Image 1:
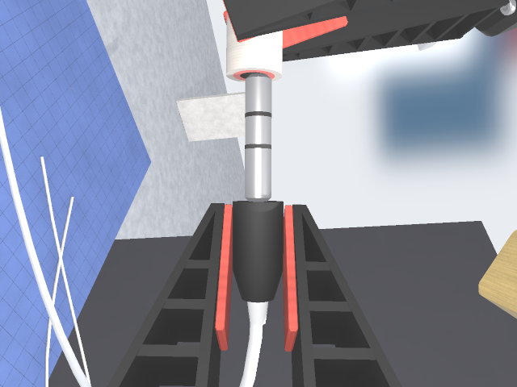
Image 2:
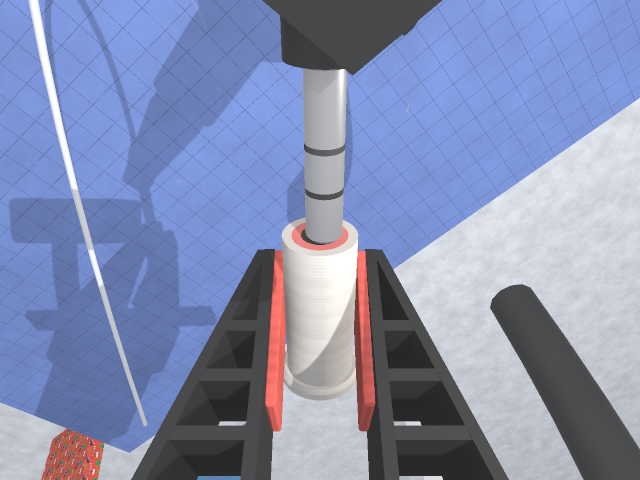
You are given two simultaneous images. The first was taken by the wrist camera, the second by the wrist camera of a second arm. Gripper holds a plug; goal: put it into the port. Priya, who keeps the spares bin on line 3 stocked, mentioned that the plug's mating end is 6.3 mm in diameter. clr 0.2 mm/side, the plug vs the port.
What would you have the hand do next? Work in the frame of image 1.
Shift the plug 1.1 mm left and 0.7 mm away from the camera. Then guide it straight in.
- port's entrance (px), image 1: (253, 75)
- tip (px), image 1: (258, 75)
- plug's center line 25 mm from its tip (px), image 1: (258, 180)
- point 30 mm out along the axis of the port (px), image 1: (252, 200)
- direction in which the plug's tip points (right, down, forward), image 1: [0.00, -1.00, -0.02]
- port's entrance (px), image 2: (320, 234)
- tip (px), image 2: (324, 237)
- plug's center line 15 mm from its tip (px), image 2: (324, 156)
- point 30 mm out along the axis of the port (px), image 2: (320, 57)
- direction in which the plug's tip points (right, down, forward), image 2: [0.00, 0.84, 0.55]
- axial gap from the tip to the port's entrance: 0.2 mm
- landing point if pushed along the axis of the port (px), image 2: (324, 238)
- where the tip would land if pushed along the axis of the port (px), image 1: (258, 75)
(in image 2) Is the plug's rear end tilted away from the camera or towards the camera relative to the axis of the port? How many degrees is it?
towards, 1°
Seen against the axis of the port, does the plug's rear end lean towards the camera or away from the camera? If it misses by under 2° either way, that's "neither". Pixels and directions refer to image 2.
neither
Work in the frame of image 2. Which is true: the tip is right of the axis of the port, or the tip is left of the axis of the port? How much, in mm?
right, 0.7 mm
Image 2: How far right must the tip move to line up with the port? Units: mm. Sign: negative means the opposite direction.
-0.7
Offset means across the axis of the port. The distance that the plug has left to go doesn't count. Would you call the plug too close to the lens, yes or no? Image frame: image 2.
Yes
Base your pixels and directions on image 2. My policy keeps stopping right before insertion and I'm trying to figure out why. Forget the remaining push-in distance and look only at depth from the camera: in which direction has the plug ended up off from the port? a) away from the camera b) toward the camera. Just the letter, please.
b
